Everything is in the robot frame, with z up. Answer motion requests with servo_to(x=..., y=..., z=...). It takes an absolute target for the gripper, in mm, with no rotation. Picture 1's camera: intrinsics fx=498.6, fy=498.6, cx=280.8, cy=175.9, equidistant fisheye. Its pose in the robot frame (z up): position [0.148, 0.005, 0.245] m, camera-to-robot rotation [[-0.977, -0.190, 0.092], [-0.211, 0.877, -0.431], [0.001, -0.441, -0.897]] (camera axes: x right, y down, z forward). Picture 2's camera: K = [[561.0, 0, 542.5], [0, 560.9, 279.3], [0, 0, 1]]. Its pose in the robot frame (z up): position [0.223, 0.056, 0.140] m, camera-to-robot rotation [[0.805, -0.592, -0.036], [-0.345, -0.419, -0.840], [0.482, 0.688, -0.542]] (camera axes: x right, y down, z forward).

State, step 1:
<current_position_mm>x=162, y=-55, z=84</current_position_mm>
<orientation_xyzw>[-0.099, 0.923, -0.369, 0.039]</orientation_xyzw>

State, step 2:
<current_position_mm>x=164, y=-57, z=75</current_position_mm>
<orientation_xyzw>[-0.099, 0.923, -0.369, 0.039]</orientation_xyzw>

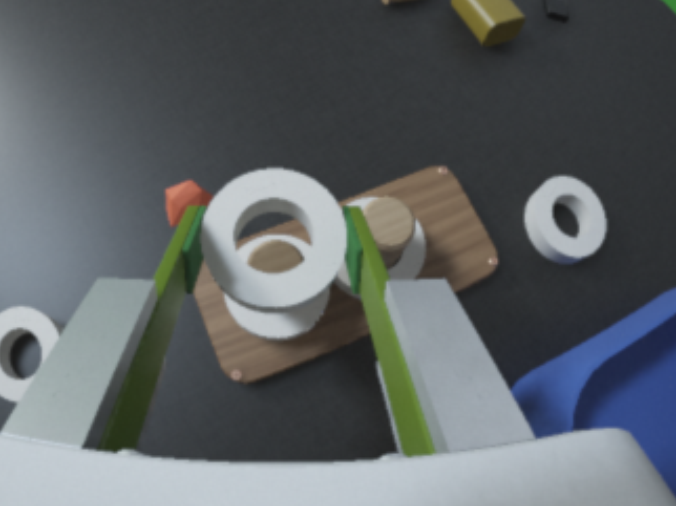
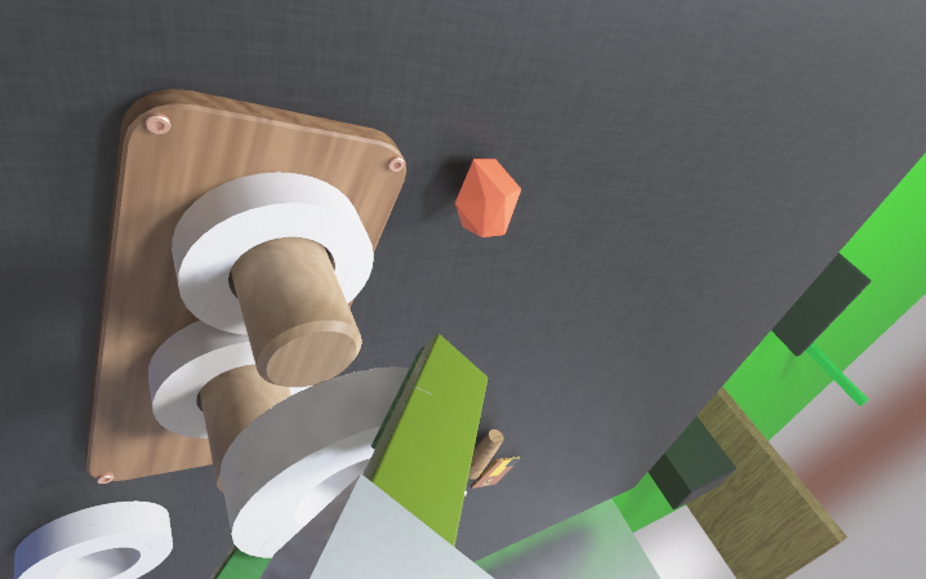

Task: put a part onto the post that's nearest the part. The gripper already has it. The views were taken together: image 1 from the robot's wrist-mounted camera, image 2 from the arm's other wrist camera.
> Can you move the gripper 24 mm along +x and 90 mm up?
servo_to(x=188, y=-57, z=165)

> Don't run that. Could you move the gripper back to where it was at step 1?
servo_to(x=162, y=-55, z=84)
